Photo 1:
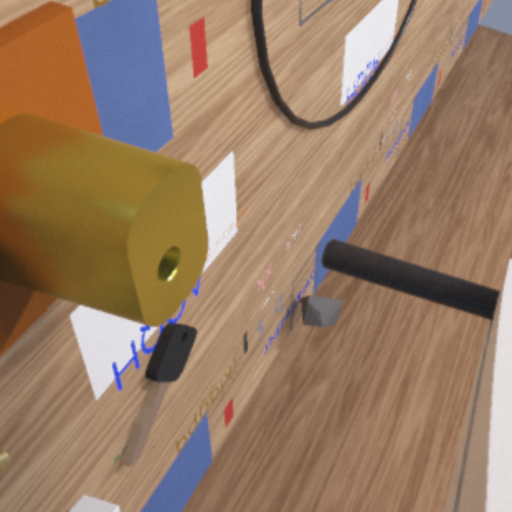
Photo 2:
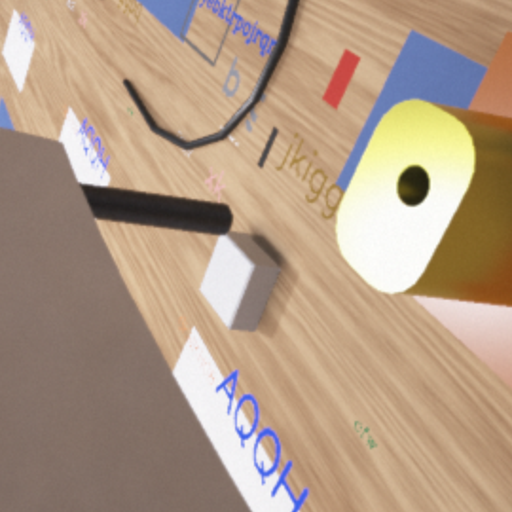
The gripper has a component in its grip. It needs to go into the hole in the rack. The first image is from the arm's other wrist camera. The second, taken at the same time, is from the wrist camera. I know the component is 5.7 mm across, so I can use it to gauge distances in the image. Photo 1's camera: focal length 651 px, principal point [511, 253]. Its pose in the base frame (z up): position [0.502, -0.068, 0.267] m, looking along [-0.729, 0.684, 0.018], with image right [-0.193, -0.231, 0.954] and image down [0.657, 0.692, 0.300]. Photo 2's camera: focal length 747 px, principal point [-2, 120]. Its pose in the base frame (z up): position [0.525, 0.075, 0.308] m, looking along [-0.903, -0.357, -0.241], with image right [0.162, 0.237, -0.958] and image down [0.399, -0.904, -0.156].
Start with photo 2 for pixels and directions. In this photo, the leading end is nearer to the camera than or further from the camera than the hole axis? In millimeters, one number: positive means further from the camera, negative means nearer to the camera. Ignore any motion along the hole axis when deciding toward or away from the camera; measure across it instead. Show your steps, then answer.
Photo 2: leading end at [225, 220], hole at [412, 185]
Photo 1: leading end at [326, 252], hole at [169, 264]
Let g be the gap along the axis, d the offset away from photo 2's camera, and s the offset downward in photo 2
s ≈ 10.8 mm
In photo 2 it looks 27.1 mm out along the axis: 0.73 g + 0.68 d - 0.03 s = 27.1
In photo 1 it looks -10.6 mm across the axis (down is positive): -0.98 d - 0.22 s = -10.6
Solving: g = 29.8 mm, d = 8.4 mm
Answer: 8.4

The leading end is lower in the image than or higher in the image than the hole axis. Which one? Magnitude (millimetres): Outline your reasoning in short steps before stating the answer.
Leading end at [225, 220], hole at [412, 185]
Gap along the axis ≈ 29.9 mm
Pushed straight in, it lands at [369, 240]
Its miss has a component of 60.4 px toward the bottom of the picture
Scale that way ≈ 5.61 px/mm
Offset = 60.4 / 5.61 = 10.8 mm
Answer: 10.8 mm lower
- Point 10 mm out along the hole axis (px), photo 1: [219, 279]
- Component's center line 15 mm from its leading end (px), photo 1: [404, 276]
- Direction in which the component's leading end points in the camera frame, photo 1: [-0.95, -0.30, -0.02]
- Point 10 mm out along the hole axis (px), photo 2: [364, 177]
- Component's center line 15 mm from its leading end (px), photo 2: [147, 209]
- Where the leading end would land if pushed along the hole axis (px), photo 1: [170, 203]

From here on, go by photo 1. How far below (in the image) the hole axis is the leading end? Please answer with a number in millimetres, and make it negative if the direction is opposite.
-10.9

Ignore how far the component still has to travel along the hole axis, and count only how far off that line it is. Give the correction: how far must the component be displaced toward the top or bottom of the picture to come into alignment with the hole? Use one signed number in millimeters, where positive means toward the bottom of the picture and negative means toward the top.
+10.9 mm
